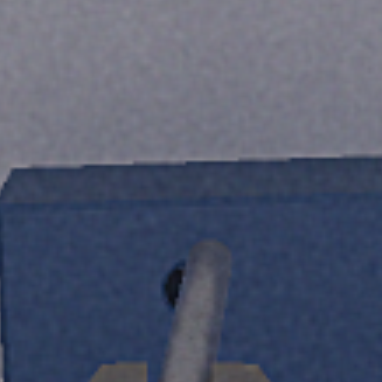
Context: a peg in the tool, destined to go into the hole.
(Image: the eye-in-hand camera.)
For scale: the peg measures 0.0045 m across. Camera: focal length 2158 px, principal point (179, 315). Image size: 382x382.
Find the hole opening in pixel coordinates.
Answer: (191, 289)
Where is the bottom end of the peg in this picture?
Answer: (210, 260)
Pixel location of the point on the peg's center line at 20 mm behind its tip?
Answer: (197, 323)
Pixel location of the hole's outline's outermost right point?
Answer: (217, 289)
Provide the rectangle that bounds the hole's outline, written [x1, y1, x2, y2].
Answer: [165, 263, 217, 314]
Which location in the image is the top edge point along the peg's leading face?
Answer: (210, 238)
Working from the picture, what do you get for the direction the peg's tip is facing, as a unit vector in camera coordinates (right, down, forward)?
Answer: [0.07, -0.31, 0.95]
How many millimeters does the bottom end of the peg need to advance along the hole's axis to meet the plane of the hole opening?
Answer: Unclear from nearly end-on: probably 0 to 11 mm. A look from the side would help.
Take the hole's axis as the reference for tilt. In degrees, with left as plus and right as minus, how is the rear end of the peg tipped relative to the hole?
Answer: +4°
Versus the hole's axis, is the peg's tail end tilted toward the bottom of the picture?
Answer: yes
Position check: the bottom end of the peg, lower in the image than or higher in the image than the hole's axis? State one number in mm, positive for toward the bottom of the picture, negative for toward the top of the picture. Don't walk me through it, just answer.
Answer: -3.2
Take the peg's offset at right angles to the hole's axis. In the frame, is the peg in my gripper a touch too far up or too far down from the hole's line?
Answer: up
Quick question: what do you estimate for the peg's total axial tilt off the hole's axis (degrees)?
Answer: 7°
